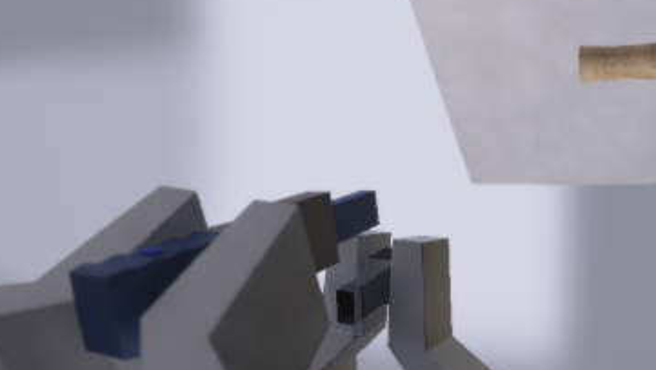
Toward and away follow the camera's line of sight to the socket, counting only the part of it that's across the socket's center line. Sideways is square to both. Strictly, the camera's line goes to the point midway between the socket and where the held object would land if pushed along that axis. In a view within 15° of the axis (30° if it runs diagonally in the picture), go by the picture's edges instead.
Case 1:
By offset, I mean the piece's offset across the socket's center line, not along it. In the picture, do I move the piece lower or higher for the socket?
Move it lower in the picture.
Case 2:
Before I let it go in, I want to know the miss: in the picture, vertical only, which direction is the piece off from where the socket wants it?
Up
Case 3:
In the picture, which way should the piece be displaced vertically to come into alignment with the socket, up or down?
Down
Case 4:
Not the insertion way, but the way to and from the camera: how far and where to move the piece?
15.7 mm farther from the camera
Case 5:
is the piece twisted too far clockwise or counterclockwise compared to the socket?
counterclockwise
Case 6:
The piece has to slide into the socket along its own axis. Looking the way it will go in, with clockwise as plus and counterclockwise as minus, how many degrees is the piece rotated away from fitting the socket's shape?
-6.8°
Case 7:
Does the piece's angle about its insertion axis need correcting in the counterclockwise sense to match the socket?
No.
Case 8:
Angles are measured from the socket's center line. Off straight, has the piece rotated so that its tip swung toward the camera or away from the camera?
Toward the camera
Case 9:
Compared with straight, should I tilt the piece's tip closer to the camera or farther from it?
Farther from the camera.
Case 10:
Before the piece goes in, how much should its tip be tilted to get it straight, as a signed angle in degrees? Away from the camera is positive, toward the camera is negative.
+2.8°
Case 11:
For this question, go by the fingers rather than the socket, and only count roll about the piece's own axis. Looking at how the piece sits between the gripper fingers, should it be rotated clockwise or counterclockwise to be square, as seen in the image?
Clockwise
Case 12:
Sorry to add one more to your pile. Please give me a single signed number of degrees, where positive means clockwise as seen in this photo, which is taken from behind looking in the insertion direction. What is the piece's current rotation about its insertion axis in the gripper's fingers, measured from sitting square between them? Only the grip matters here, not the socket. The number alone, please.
-6.8
